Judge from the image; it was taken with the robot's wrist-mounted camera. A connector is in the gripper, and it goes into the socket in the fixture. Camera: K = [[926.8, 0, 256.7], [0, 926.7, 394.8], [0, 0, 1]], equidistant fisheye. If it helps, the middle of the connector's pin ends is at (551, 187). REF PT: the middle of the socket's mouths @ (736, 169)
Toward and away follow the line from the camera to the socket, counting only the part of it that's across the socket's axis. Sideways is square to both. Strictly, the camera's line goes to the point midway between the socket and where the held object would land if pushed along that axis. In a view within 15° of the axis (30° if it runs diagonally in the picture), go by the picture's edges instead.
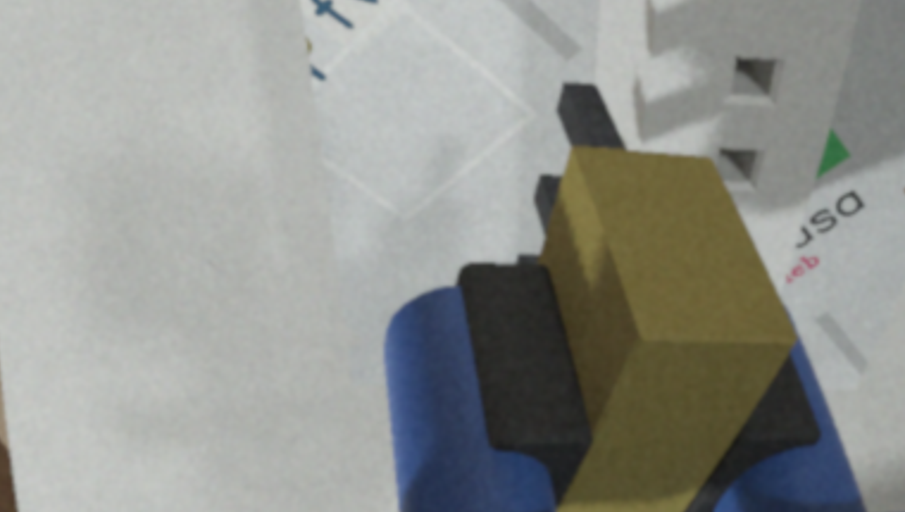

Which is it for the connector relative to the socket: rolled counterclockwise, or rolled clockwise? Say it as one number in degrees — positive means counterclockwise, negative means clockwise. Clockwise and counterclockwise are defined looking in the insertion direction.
-9
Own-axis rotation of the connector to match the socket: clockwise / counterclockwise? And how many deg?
counterclockwise, 9°
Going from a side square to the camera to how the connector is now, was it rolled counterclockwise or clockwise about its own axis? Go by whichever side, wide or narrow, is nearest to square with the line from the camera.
clockwise
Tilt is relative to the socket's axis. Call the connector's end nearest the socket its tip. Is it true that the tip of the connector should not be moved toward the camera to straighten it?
Yes
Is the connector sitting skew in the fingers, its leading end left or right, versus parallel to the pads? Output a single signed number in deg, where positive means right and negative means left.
0
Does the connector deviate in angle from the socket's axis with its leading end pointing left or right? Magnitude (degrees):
left, 6°
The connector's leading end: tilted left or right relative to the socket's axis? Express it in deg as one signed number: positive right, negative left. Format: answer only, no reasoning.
-6
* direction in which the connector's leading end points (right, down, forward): [0.00, -0.80, 0.61]
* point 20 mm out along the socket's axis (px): (781, 292)
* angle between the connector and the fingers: 1°
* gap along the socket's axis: 4.5 mm
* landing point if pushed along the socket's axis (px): (547, 162)
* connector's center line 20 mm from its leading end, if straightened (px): (570, 319)
